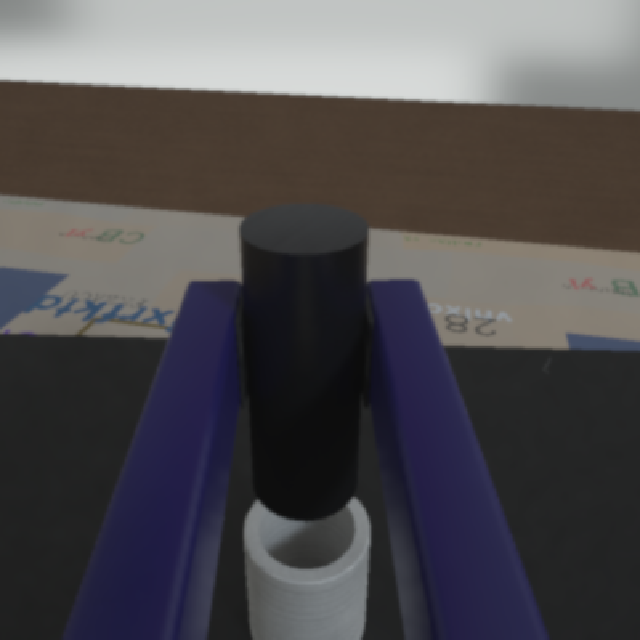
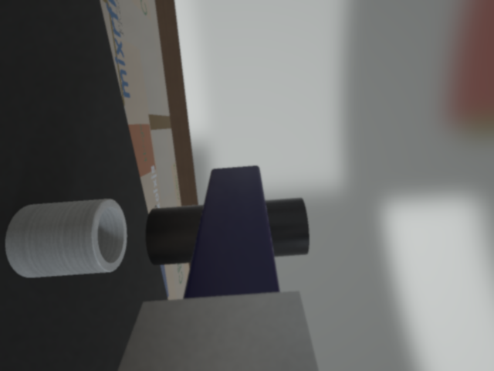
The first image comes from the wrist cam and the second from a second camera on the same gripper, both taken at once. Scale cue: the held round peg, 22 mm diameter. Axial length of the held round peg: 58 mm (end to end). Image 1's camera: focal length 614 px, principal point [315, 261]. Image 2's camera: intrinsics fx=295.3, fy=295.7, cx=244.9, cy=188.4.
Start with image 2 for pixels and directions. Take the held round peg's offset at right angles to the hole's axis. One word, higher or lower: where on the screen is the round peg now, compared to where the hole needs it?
lower
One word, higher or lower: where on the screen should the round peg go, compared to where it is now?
higher
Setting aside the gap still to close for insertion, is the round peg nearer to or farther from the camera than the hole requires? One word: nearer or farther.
nearer
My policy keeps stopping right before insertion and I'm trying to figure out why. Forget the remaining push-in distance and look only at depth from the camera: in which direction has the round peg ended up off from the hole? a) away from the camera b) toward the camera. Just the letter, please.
b
